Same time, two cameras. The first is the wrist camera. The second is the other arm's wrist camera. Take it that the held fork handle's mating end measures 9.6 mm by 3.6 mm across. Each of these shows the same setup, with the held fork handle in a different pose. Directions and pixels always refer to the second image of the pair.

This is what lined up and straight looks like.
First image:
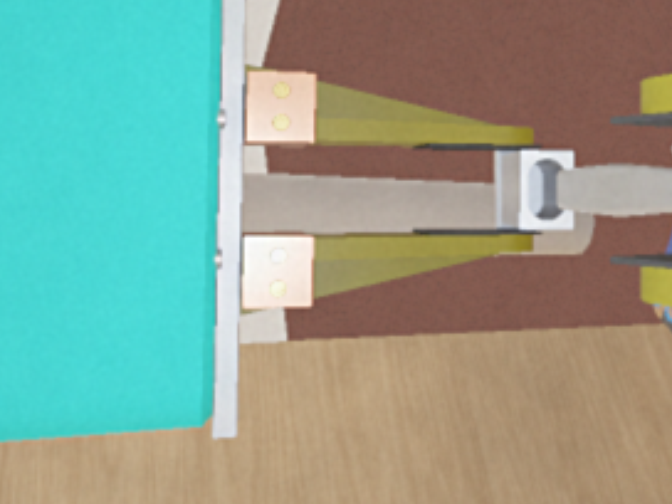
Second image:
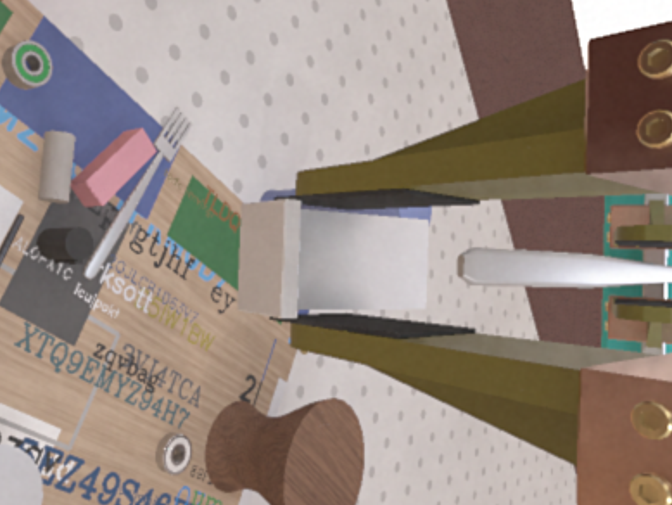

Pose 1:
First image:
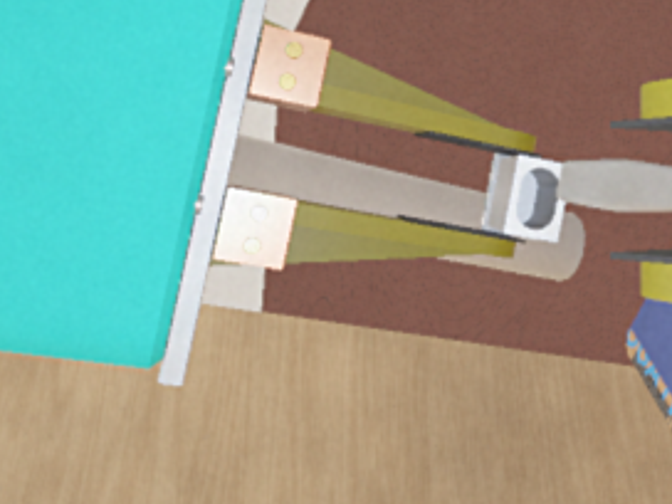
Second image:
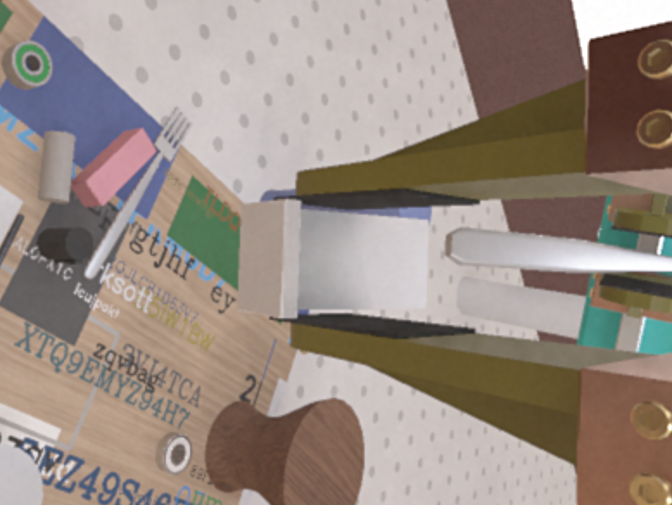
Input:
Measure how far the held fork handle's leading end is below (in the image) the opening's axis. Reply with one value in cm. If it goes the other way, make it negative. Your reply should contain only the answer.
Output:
-0.50

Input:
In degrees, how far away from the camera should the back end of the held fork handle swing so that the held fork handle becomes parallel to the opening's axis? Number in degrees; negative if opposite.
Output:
0

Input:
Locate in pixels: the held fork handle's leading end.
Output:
(448, 244)
